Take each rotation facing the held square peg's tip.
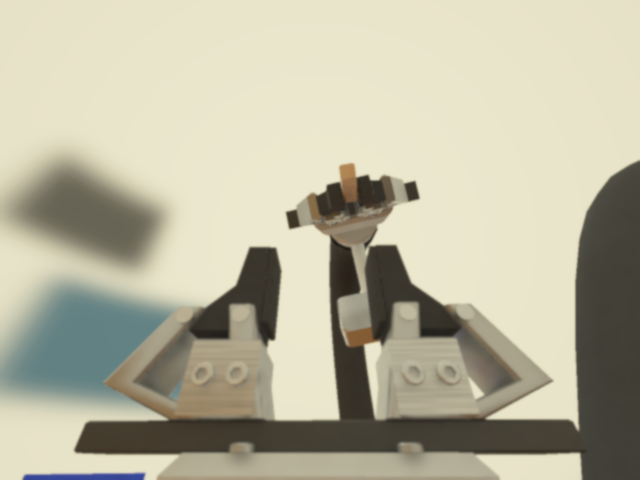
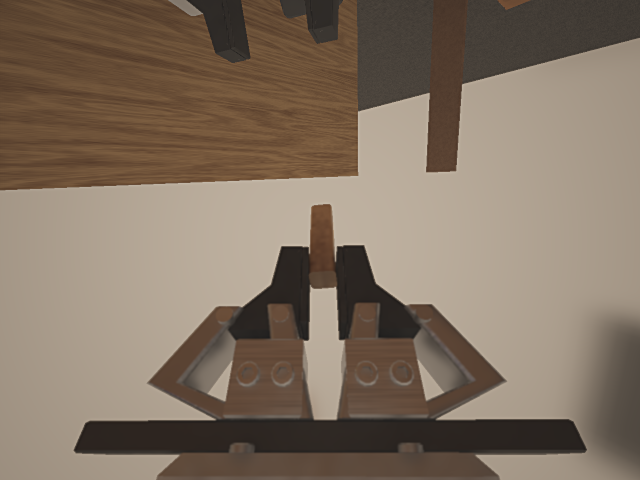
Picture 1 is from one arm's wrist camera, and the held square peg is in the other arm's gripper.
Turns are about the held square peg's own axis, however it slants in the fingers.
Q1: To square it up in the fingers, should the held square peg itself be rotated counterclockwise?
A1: Yes
